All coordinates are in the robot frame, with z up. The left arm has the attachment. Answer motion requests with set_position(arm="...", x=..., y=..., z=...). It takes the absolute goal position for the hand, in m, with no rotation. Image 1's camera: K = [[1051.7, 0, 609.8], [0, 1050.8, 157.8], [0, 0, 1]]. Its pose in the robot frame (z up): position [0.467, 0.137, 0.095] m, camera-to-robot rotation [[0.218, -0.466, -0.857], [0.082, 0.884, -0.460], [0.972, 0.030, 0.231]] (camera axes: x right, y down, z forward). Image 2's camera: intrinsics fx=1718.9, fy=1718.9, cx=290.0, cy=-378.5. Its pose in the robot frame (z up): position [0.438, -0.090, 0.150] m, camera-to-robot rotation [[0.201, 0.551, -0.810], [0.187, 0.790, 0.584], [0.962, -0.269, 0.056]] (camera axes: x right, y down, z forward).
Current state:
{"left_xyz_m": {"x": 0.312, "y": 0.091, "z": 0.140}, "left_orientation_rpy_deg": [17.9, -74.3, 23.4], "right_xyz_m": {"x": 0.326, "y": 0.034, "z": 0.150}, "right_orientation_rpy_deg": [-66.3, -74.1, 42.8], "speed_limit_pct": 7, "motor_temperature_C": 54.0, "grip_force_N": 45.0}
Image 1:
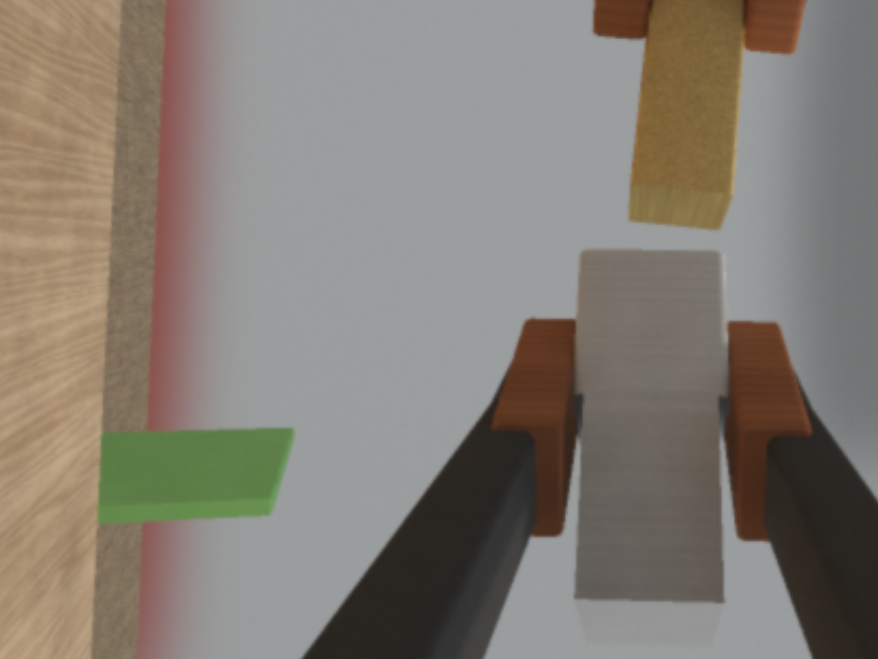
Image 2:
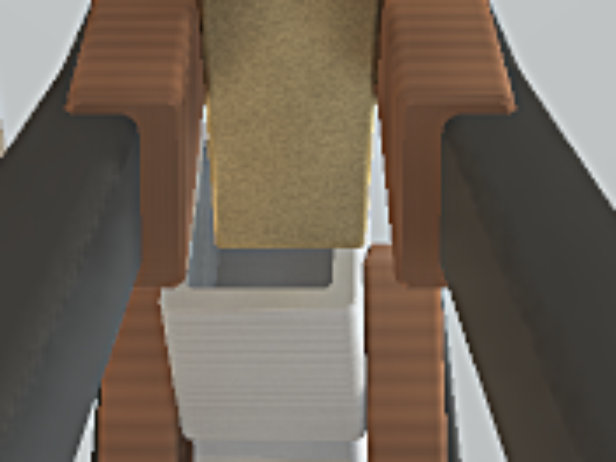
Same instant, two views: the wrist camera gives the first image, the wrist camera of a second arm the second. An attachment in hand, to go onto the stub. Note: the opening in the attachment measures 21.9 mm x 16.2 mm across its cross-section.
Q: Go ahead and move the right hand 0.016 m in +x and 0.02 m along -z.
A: set_position(arm="right", x=0.342, y=0.034, z=0.130)

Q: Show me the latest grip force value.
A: 45.0 N
